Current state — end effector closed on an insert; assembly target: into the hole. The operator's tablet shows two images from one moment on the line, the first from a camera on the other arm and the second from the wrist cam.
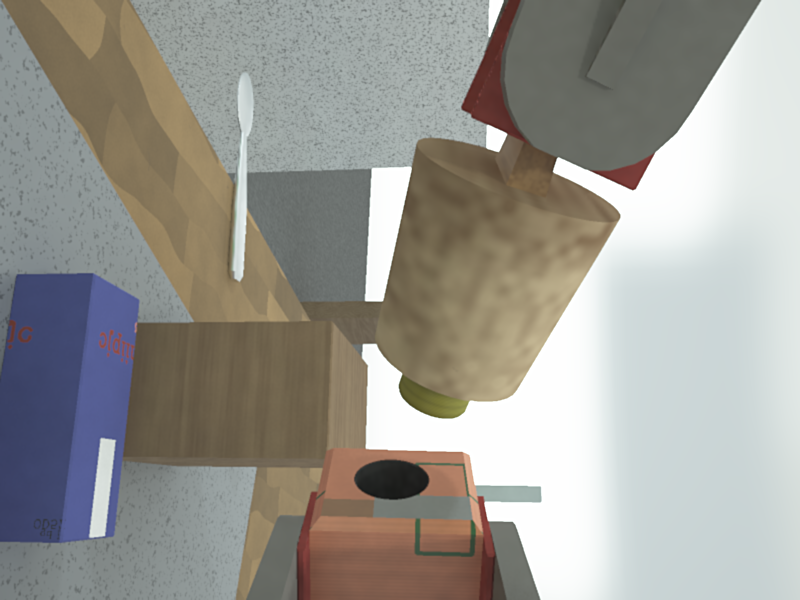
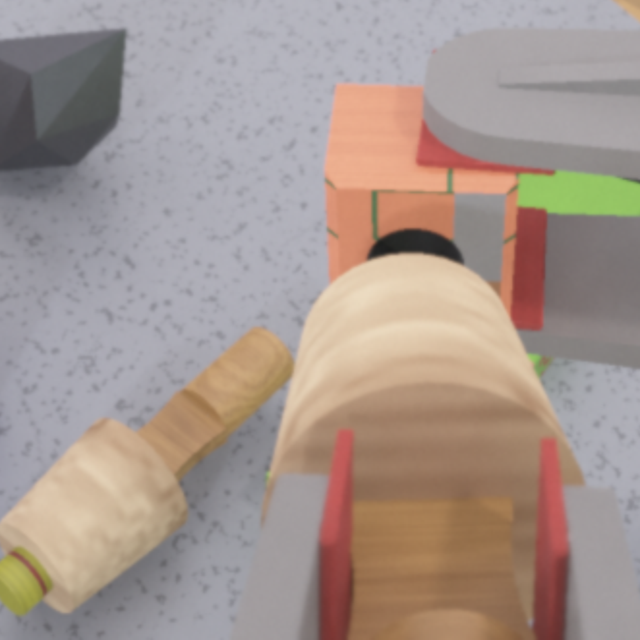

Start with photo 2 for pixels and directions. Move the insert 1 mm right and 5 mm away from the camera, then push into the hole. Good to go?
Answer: No. Swing the insert's back end 5.0 deg left and 16.8 deg away from the camera, pivoting on its leading end. Then make that move, and push it straight in.
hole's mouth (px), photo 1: (391, 478)
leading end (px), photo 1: (431, 398)
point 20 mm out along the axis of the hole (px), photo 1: (394, 344)
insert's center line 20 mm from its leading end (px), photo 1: (483, 267)
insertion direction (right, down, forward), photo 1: [-0.02, 0.95, 0.30]
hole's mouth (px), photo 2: (415, 263)
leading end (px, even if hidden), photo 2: (403, 313)
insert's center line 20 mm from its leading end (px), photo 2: (416, 432)
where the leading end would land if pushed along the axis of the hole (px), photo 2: (409, 228)
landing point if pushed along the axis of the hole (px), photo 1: (428, 477)
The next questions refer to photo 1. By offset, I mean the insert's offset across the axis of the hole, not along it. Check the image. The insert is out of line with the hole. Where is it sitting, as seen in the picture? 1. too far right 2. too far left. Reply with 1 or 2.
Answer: 1
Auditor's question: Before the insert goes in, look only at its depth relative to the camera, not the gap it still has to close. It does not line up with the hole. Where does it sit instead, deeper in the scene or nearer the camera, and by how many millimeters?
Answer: Deeper in the scene, 1 mm
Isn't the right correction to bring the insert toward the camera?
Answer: Yes
